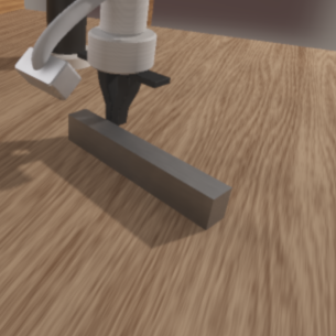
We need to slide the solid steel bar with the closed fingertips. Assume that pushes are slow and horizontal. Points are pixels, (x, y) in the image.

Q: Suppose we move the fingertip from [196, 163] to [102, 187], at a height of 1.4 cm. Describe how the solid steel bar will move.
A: It slides, and turns clockwise by about 45° (seen from above).

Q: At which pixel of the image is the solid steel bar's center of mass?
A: [135, 159]

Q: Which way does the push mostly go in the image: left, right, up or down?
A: left
